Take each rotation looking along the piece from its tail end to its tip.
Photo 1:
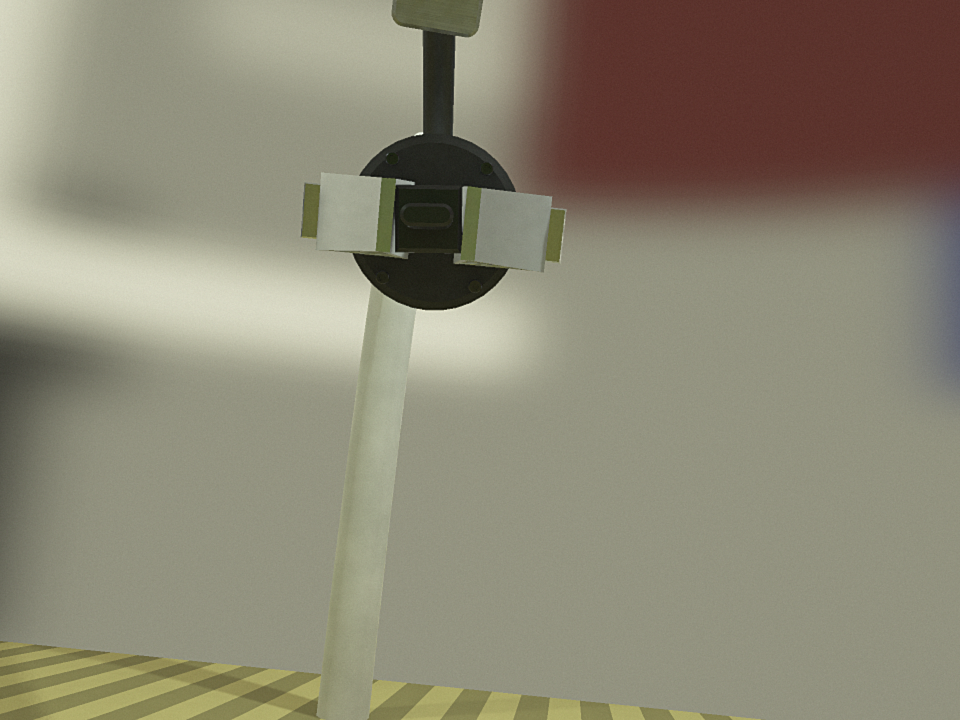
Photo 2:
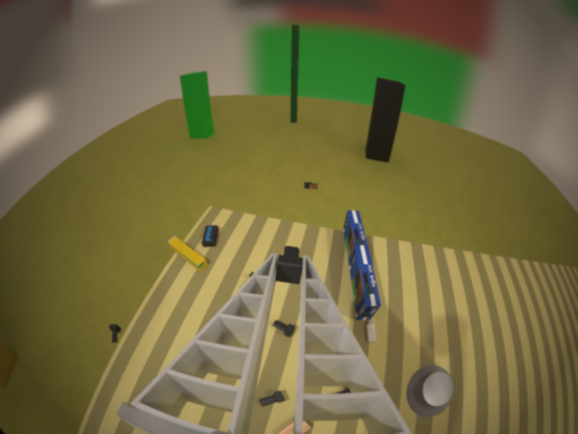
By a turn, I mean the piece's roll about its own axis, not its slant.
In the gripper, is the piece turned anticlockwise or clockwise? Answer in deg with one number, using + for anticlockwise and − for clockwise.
-5

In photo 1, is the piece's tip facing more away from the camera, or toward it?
Toward

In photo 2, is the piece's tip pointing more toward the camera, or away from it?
Away
